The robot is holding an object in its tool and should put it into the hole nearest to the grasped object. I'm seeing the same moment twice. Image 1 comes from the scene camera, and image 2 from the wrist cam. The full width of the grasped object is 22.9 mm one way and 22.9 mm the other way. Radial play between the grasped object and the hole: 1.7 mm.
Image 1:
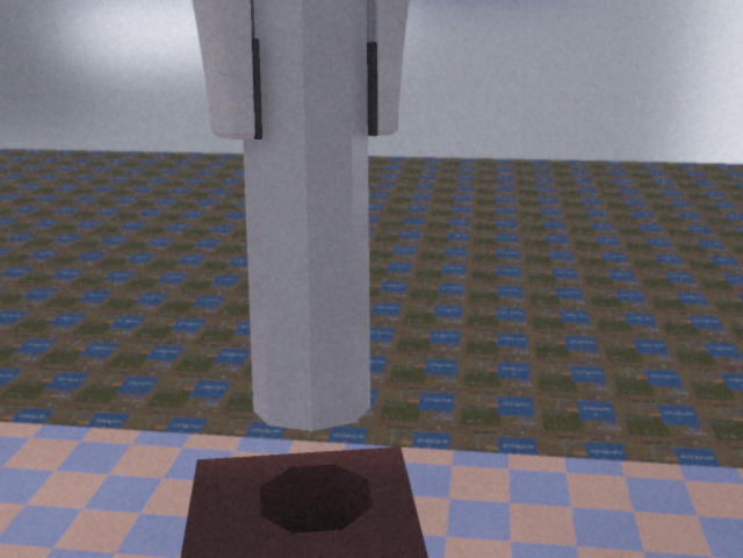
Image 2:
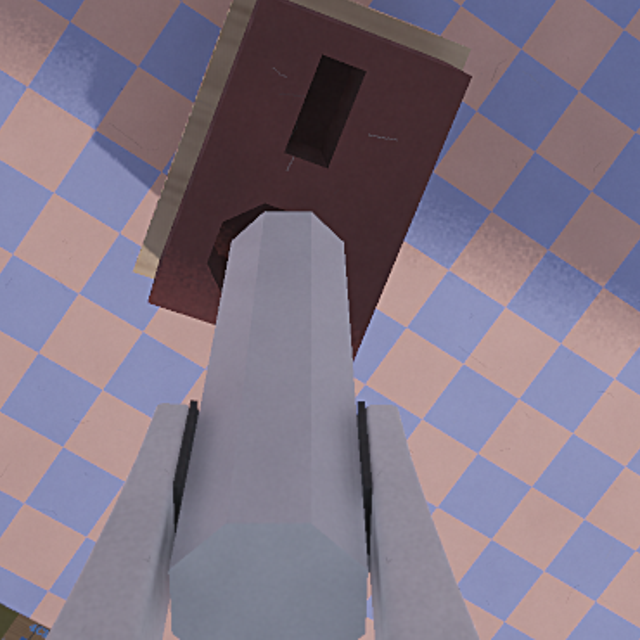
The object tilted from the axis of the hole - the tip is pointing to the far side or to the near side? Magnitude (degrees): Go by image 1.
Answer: Near side, 9°
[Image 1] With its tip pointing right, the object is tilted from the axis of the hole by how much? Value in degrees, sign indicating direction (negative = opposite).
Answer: -1
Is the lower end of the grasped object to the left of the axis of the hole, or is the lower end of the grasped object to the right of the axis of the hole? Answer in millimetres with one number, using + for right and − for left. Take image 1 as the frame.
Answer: 0
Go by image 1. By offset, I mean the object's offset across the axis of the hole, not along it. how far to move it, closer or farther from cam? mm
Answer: farther, 10 mm
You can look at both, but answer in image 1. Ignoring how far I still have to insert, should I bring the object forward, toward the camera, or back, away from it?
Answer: I should bring it back.
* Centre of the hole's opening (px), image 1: [315, 496]
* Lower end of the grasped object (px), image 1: [312, 408]
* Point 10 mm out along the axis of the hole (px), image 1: [313, 460]
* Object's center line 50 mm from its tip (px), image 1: [306, 172]
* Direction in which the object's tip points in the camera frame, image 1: [0.01, 0.98, 0.20]
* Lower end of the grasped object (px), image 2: [287, 262]
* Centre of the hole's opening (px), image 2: [266, 260]
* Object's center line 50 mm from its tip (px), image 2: [279, 411]
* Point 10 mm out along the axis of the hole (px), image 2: [267, 275]
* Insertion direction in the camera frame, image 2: [-0.09, -0.19, 0.98]
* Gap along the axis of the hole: 29 mm
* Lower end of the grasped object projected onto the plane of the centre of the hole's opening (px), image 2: [282, 222]
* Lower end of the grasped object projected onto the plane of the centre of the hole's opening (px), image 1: [316, 523]
